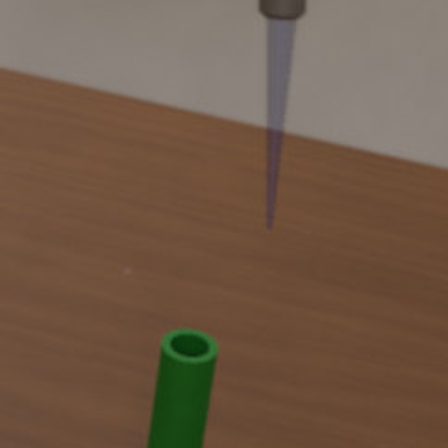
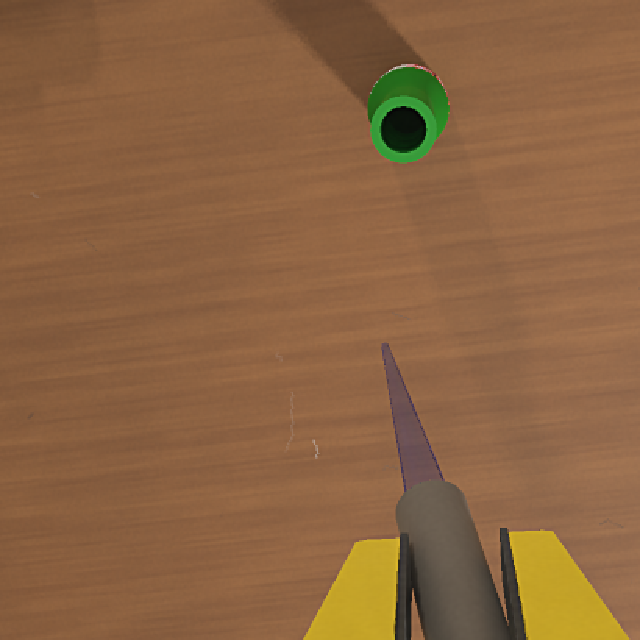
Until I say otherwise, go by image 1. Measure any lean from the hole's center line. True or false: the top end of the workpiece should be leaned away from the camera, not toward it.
False

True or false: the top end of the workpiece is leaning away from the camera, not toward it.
True

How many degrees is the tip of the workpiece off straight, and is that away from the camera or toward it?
16°, toward the camera

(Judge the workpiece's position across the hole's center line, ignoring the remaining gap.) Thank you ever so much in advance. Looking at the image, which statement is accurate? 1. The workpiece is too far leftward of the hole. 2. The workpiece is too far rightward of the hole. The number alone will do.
2

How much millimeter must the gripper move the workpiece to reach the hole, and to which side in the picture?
10.2 mm to the left

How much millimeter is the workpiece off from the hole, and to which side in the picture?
10.2 mm to the right

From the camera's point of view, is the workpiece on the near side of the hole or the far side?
The far side.

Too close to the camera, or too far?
Too far.

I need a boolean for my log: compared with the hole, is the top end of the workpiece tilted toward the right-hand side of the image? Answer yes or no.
no

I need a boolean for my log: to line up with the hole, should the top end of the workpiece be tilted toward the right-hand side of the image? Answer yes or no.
yes

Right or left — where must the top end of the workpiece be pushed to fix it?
It must be pushed to the right.
